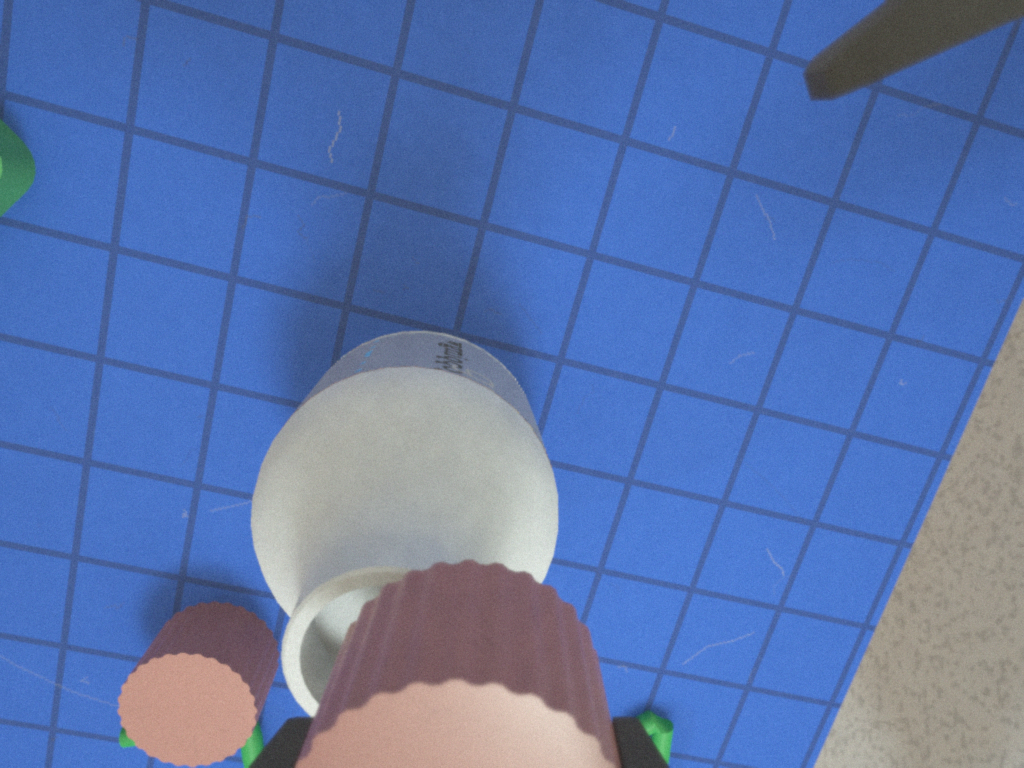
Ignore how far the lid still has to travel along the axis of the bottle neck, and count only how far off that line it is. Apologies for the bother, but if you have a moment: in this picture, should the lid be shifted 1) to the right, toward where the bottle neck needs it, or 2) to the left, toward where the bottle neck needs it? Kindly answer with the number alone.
2
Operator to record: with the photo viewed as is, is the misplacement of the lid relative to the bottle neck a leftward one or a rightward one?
Rightward
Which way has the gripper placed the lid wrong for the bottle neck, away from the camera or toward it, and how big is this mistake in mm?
Toward the camera, 3.9 mm.
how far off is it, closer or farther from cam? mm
closer, 3.9 mm
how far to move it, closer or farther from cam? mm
farther, 3.9 mm
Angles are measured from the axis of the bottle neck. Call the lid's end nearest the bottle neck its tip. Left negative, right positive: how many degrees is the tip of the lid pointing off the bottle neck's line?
4°
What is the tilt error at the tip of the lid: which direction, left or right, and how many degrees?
Right, 4°
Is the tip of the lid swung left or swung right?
It's swung right.
